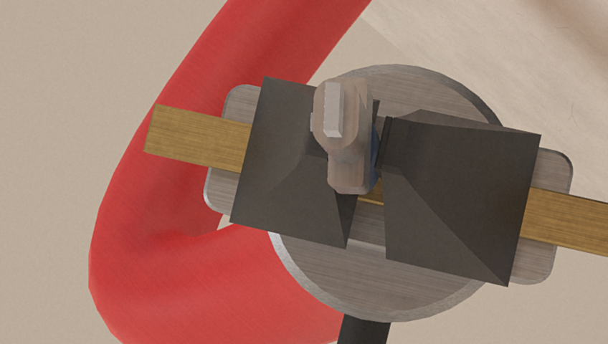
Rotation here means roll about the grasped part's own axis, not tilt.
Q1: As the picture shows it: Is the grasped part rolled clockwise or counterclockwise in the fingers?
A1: counterclockwise
